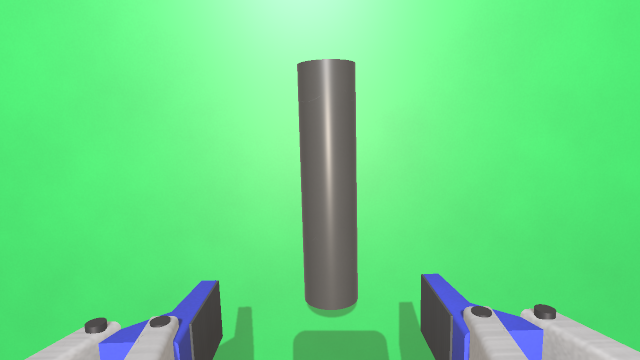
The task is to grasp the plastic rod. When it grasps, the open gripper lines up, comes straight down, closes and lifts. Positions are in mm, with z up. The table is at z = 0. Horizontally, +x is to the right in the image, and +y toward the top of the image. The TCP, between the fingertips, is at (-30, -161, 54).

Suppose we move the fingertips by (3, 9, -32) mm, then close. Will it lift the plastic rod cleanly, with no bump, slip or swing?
No

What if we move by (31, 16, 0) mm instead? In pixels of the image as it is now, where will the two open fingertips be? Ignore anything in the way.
(316, 258) and (519, 252)
